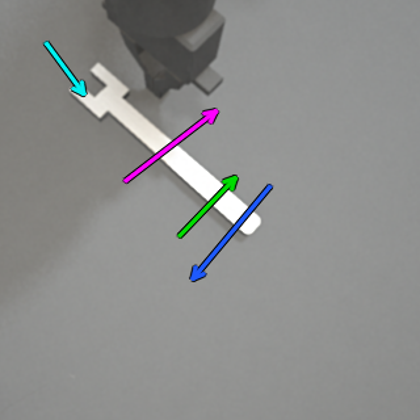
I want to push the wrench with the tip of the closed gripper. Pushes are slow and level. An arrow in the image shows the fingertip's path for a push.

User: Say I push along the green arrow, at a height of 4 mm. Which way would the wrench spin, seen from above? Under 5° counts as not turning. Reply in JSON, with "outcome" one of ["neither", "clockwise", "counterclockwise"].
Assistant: {"outcome": "counterclockwise"}
